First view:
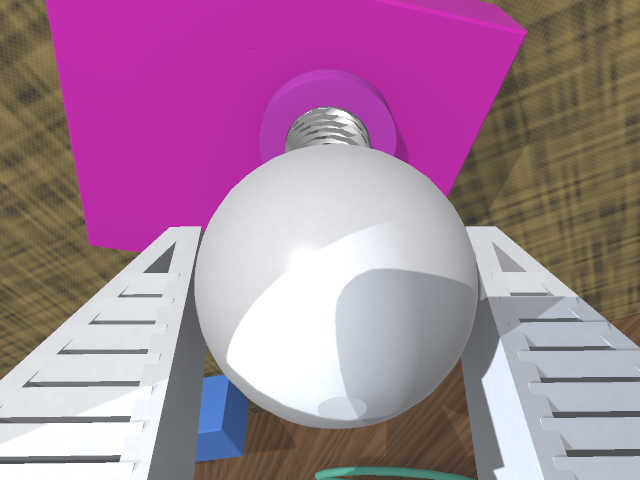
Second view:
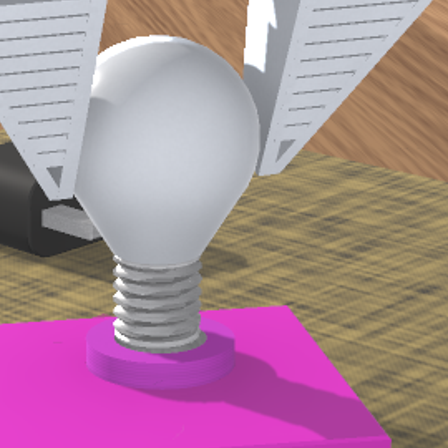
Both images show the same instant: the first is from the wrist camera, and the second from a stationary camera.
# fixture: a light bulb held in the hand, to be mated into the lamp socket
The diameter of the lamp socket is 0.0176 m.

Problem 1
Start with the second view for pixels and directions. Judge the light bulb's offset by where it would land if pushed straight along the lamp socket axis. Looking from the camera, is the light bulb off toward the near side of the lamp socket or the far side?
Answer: Far side
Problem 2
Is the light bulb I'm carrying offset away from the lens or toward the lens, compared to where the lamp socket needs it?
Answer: It's offset away from the lens.
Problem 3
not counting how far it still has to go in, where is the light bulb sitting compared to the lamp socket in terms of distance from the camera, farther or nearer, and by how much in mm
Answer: farther, 0.7 mm
